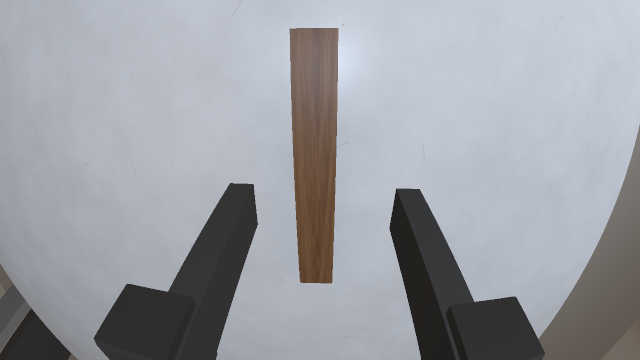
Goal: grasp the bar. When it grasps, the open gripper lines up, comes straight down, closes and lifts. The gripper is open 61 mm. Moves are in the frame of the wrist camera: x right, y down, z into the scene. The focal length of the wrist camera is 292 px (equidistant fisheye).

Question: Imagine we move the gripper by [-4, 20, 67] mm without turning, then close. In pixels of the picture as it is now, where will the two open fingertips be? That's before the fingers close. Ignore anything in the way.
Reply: [271, 225] and [361, 228]

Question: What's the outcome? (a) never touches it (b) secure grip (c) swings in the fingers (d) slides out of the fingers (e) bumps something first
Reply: b
